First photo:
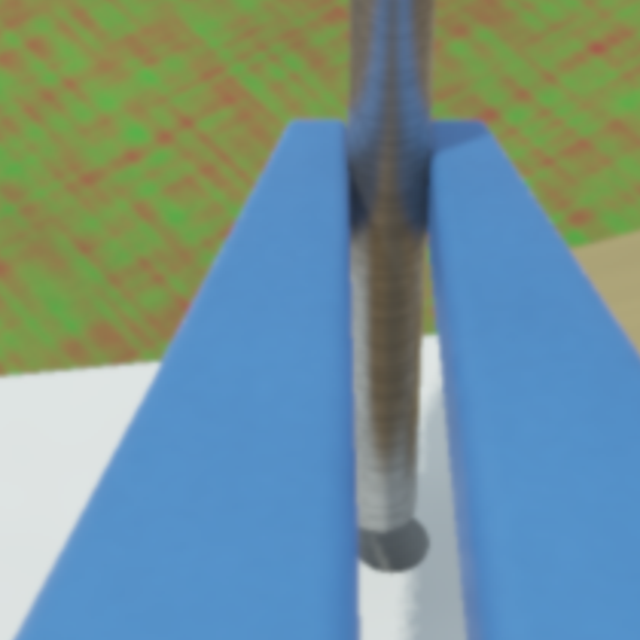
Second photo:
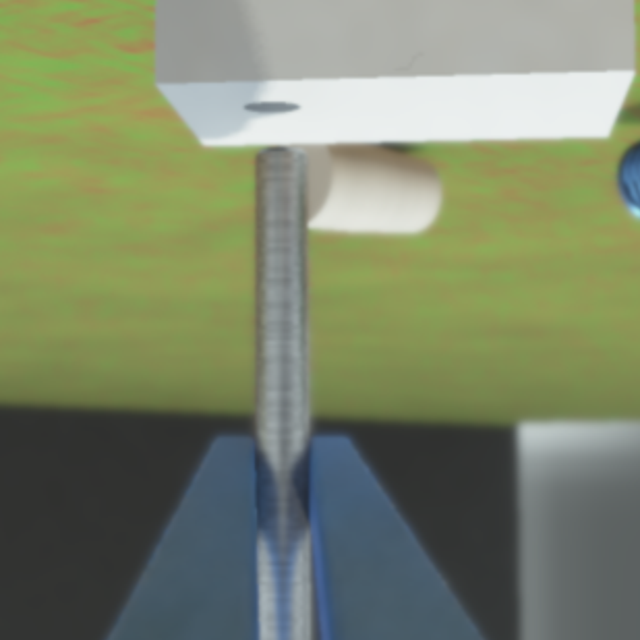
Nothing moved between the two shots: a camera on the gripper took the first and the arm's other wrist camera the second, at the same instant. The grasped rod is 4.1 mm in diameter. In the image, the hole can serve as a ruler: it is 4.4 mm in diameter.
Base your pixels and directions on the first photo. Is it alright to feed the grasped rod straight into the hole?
No. Shift the grasped rod 0.7 mm right. Then push it straight in.
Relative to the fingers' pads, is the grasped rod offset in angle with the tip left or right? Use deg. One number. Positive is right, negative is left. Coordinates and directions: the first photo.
0
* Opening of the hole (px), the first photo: [391, 542]
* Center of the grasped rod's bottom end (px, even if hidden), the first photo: [380, 506]
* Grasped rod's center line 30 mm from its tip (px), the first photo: [389, 127]
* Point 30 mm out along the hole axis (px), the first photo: [402, 174]
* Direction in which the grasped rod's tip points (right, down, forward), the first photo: [0.00, 0.76, 0.65]
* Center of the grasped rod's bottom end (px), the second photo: [281, 150]
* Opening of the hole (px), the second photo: [272, 107]
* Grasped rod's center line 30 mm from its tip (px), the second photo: [282, 550]
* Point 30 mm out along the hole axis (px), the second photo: [273, 506]
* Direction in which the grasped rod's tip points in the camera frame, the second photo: [0.00, -1.00, 0.08]
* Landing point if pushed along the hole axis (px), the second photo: [281, 107]
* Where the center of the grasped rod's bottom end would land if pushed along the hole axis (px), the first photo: [379, 542]
